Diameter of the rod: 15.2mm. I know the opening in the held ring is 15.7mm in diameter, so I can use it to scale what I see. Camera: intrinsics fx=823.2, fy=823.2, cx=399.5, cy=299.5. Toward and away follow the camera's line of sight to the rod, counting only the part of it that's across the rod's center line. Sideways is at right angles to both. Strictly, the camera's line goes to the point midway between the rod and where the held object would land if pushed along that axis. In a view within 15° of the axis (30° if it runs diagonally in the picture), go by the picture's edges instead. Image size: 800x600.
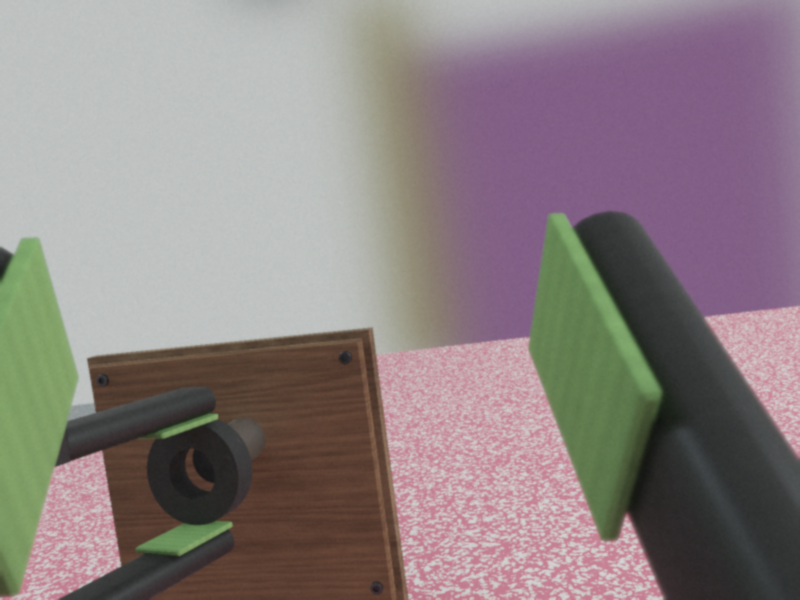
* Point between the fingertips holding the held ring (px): (204, 469)
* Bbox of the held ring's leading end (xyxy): [163, 416, 252, 515]
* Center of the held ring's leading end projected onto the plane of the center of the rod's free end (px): (215, 460)
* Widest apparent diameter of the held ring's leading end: 101 px
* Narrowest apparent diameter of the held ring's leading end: 86 px
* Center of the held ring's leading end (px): (207, 466)
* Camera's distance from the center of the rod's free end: 27.4 cm

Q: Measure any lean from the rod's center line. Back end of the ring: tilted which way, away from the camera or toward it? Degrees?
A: Away from the camera, 3°
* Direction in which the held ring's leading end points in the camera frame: [0.30, -0.07, 0.95]
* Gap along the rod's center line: 5.6 mm
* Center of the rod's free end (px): (214, 460)
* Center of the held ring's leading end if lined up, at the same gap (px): (206, 465)

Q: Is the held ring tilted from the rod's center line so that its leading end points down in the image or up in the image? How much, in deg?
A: Down, 5°
